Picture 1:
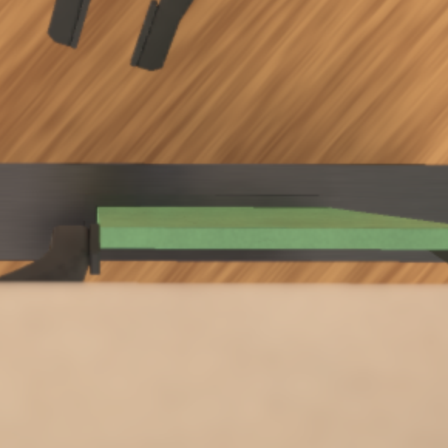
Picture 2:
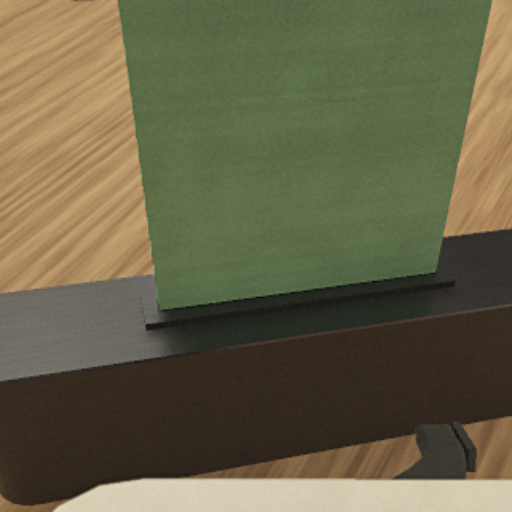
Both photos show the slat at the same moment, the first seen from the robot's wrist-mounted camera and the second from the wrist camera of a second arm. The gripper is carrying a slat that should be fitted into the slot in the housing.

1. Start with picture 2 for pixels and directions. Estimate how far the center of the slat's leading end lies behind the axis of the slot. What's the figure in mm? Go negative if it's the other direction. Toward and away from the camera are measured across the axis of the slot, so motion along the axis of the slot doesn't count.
-0.3
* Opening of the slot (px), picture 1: [211, 214]
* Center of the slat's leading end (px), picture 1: [212, 213]
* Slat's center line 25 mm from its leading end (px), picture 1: [226, 218]
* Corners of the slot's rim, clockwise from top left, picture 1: [95, 206], [328, 207], [328, 222], [95, 221]
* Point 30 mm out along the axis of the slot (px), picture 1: [229, 219]
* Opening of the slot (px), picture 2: [301, 285]
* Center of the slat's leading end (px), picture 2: [301, 285]
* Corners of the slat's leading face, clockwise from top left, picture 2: [157, 299], [430, 263], [435, 272], [159, 310]
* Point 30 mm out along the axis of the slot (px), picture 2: [306, 178]
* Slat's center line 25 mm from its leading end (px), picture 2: [305, 198]
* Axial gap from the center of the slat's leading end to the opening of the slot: 0.2 mm
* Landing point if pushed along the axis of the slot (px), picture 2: [301, 286]
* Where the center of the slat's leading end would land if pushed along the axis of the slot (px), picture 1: [212, 213]
